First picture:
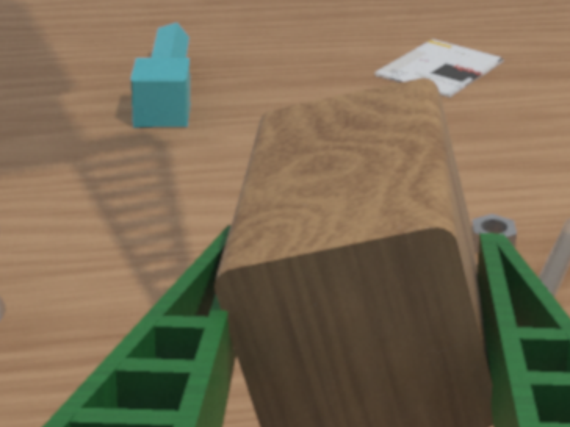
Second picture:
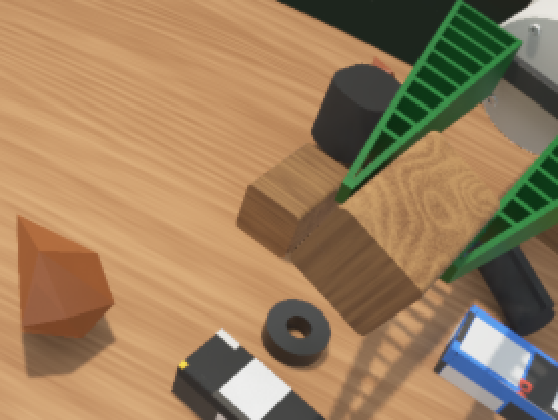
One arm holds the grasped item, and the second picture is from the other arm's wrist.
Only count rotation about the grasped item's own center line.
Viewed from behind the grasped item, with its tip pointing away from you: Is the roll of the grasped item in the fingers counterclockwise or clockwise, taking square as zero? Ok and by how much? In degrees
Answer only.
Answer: 15° counterclockwise
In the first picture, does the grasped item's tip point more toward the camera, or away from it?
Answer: away
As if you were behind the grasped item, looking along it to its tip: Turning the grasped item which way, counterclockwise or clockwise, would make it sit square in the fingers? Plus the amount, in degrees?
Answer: 15° clockwise
